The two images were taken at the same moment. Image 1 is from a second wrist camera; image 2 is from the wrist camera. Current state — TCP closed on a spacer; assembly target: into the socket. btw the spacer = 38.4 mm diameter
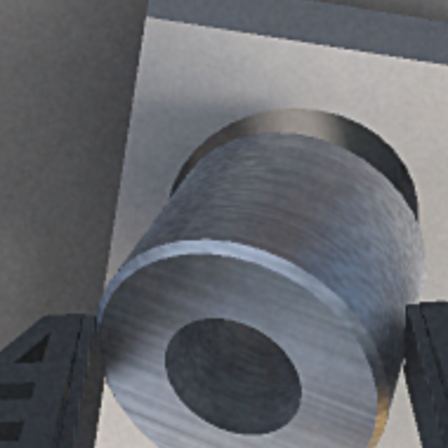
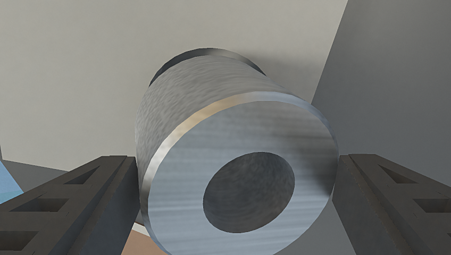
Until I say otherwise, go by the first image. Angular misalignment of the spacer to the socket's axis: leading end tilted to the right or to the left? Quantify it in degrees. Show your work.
Leading end at (294, 248)
20 mm back along its center line: (254, 330)
If it were straight, that would be at (305, 334)
The difference has a component of 49.8 px to the left
At about 7.67 px/mm, that's 49.8 / 7.67 = 6.5 mm
Its back end leans asin(6.5 / 20) = 19° that way, so its leading end points to the right
Final answer: right, 19 deg
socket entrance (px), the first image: (291, 221)
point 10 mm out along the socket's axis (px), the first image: (296, 258)
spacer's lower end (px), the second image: (209, 127)
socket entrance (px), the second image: (211, 115)
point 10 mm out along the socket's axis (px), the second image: (208, 130)
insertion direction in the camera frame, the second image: [0.04, -0.44, 0.90]
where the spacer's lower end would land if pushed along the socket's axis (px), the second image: (211, 115)
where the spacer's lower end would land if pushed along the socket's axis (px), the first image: (291, 221)
